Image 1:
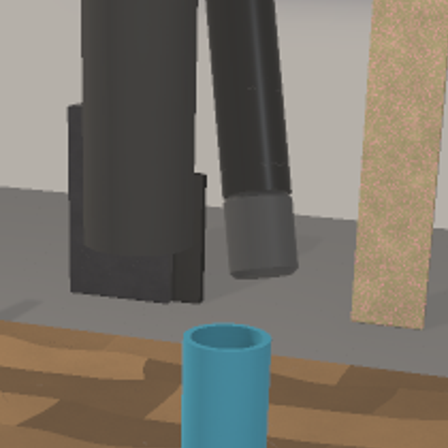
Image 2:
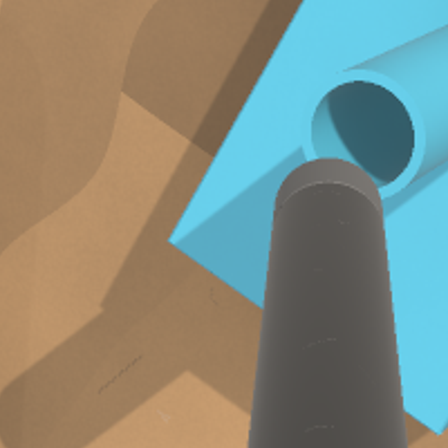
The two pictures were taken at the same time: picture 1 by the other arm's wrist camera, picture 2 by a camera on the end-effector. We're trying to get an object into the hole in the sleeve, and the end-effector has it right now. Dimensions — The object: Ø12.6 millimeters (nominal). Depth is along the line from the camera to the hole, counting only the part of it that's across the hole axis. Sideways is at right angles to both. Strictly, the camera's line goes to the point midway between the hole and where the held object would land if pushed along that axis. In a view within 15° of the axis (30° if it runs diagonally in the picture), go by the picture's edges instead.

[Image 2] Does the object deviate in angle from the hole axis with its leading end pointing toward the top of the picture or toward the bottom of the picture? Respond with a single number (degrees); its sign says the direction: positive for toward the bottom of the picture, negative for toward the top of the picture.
-11
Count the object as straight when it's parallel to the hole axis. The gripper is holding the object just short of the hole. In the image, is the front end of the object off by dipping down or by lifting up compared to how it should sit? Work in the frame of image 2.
up
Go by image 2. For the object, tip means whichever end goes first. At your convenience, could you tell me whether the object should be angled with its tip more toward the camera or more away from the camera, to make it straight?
Toward
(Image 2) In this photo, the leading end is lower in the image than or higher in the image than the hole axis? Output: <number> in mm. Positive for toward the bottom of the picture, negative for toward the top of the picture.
+5.5
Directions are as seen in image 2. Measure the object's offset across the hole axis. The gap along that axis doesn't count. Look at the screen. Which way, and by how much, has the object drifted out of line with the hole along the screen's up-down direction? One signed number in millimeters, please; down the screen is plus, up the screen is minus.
+5.5 mm
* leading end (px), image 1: x=264, y=276
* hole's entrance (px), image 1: x=227, y=336
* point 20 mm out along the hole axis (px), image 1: x=230, y=228
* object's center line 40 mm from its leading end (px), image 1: x=244, y=56
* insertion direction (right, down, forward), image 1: [-0.04, 0.95, 0.30]
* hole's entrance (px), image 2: x=362, y=135
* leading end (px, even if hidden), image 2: x=328, y=208
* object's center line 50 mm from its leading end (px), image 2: x=328, y=327
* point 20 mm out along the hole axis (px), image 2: x=300, y=168
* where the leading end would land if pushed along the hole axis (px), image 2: x=361, y=189
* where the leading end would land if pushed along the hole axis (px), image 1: x=261, y=334
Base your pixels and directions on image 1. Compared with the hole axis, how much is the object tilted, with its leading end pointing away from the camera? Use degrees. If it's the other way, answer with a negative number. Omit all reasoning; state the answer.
-20
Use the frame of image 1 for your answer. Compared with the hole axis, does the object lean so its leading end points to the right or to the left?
right
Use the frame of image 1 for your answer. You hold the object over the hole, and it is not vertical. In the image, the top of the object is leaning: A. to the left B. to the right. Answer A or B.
A
